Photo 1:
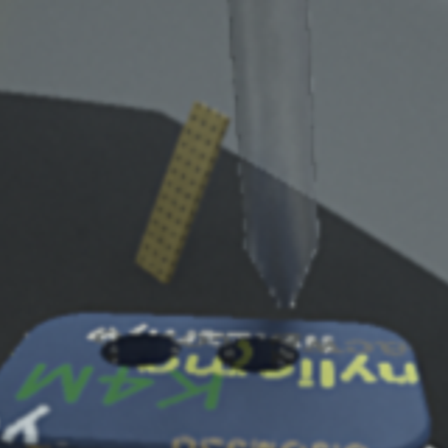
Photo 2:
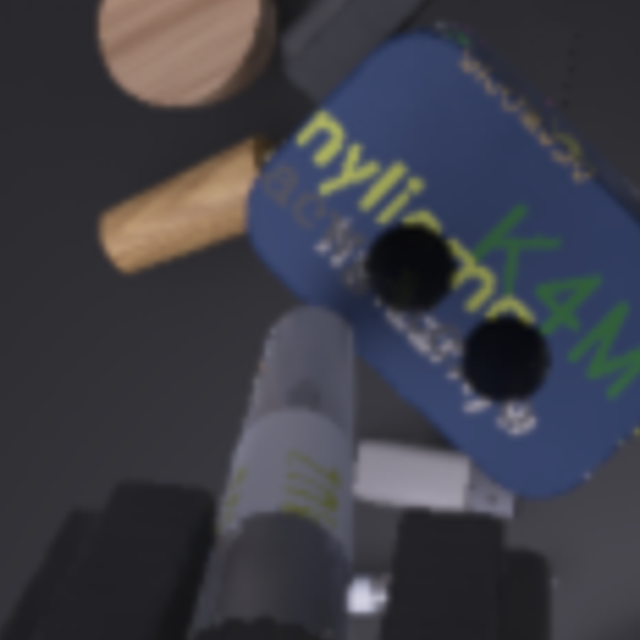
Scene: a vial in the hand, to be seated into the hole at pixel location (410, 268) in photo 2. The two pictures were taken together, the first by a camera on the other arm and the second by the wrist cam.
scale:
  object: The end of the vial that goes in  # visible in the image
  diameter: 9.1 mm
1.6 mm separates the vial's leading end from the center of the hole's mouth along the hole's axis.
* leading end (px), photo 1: (284,304)
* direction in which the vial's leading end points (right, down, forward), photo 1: [0.05, 0.86, 0.50]
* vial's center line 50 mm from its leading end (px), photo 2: (292,480)
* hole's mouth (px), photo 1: (257,354)
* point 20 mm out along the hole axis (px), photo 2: (395,305)
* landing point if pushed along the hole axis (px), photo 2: (315,329)
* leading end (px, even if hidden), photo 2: (314,332)
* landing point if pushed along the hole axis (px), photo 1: (284,315)
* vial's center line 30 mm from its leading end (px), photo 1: (272,73)

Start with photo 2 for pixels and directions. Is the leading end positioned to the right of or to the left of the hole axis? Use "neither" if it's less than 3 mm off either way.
left
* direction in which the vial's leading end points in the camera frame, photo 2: [-0.08, -0.20, 0.98]

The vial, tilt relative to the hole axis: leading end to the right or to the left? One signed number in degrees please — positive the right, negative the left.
-6

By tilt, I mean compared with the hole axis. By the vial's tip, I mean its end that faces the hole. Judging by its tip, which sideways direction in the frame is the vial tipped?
Left

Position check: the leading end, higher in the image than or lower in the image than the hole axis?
lower

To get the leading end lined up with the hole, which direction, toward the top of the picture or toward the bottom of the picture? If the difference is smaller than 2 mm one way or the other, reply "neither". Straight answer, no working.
up
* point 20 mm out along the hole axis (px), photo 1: (260,187)
